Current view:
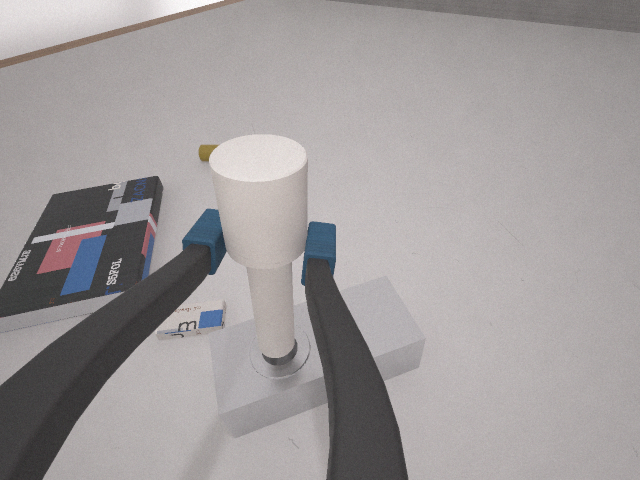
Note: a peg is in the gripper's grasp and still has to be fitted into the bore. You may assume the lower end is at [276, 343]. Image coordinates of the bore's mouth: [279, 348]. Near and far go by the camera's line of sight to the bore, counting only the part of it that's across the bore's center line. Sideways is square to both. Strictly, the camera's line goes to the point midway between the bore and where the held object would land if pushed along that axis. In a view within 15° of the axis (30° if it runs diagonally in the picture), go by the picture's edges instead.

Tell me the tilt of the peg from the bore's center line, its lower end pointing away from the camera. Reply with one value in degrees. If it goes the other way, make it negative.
-1
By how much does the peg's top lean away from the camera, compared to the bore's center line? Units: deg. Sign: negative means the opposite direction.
1
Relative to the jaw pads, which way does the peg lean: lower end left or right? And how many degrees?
5° right
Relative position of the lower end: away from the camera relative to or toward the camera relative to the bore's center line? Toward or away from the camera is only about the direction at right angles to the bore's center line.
Toward
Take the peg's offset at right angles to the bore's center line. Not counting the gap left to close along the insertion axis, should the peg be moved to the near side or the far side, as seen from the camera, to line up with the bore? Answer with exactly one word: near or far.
far
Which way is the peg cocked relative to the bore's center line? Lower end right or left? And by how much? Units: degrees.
7° left
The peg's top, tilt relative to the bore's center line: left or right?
Right
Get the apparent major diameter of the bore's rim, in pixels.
37
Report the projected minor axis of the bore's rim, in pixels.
32
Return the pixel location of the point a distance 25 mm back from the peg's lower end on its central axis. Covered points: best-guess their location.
[273, 306]
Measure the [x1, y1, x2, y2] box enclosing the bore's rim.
[261, 332, 297, 365]
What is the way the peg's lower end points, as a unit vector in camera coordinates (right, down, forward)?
[-0.03, 0.76, 0.64]
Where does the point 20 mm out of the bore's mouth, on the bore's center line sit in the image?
[272, 324]
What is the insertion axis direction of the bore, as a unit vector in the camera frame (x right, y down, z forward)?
[0.07, 0.72, 0.69]
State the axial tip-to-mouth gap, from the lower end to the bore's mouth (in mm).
12.2
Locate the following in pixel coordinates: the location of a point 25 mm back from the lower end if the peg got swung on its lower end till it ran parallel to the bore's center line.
[266, 309]
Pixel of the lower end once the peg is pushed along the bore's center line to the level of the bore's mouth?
[280, 357]
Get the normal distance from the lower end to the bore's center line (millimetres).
4.4
